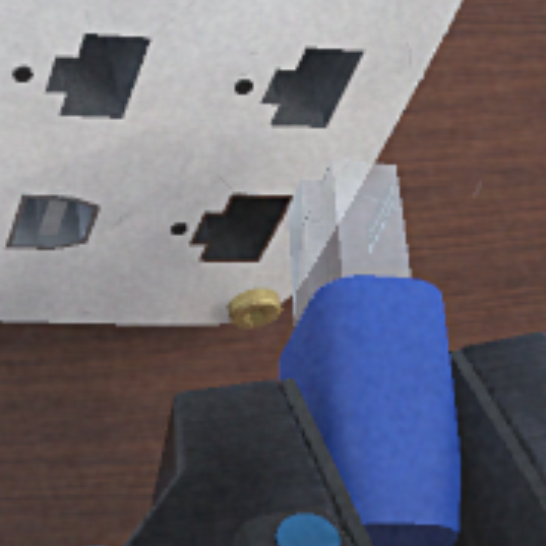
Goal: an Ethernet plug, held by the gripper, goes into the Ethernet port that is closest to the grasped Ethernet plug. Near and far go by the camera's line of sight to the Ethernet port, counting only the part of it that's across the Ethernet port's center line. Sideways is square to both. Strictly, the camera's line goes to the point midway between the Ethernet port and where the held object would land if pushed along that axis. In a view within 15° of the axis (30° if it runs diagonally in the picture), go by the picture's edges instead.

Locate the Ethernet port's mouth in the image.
[316, 89]
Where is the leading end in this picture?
[346, 197]
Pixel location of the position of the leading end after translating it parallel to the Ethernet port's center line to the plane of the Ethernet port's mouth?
[314, 95]
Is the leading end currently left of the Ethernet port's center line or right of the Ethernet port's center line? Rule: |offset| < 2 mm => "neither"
neither
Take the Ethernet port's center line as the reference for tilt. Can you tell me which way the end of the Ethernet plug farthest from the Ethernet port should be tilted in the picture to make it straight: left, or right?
Right
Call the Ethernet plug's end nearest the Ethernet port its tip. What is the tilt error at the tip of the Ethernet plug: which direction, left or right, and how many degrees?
Right, 9°
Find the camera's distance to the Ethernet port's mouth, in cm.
13.7 cm
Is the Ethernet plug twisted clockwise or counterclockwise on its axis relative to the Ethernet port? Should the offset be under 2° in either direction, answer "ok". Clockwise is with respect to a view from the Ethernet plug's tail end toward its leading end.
counterclockwise
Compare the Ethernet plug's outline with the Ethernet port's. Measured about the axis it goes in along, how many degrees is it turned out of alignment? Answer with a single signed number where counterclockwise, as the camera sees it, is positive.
+6 degrees
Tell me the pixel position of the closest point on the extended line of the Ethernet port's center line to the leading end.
[349, 191]
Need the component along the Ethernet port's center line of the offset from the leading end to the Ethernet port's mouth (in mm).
13.8 mm
